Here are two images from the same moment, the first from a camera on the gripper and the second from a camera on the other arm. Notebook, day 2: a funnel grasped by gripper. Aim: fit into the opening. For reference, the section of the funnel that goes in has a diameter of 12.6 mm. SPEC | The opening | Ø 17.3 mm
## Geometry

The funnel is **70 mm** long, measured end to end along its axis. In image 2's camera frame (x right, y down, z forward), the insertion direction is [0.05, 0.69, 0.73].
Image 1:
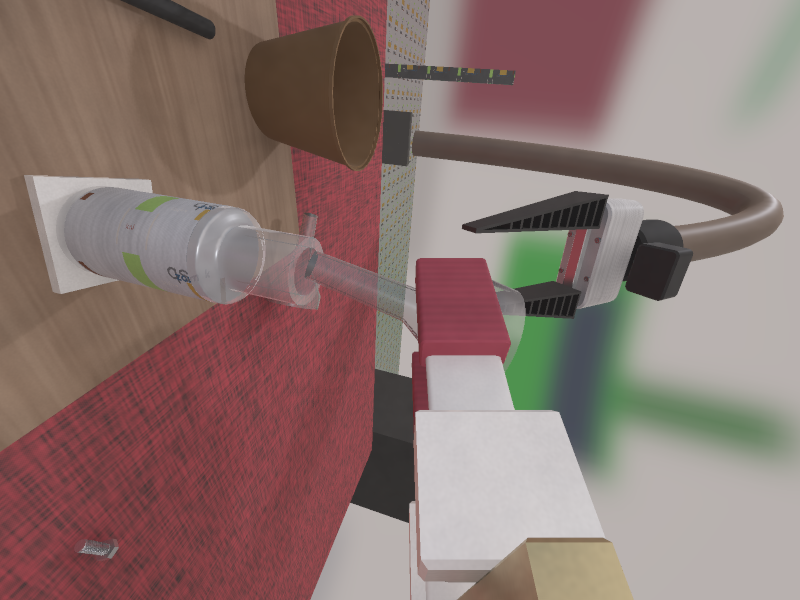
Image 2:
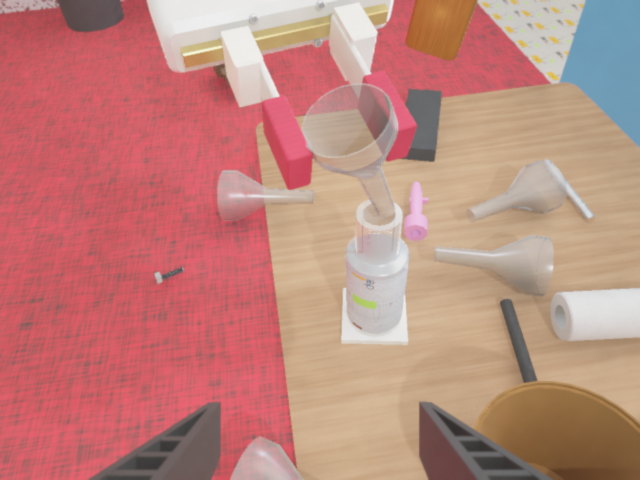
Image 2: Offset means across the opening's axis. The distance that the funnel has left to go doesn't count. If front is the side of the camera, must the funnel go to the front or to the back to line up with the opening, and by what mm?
To the front, 1.9 mm.
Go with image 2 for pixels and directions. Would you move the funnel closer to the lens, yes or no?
Yes
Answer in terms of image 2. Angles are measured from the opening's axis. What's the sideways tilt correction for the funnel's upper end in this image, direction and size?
Right, 15°
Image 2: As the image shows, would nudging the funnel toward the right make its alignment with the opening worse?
Yes
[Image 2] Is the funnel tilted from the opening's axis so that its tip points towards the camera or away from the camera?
Away
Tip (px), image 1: (310, 264)
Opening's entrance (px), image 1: (307, 271)
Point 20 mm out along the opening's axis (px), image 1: (361, 282)
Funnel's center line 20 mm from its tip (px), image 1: (365, 286)
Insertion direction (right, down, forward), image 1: [-0.96, -0.20, 0.21]
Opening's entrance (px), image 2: (379, 214)
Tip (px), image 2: (385, 209)
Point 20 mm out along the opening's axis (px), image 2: (380, 184)
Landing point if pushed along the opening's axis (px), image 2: (385, 211)
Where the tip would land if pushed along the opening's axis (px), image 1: (305, 263)
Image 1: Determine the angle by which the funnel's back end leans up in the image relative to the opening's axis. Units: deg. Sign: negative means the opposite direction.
-11
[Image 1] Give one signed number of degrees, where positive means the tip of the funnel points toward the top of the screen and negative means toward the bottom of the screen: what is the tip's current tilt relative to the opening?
11
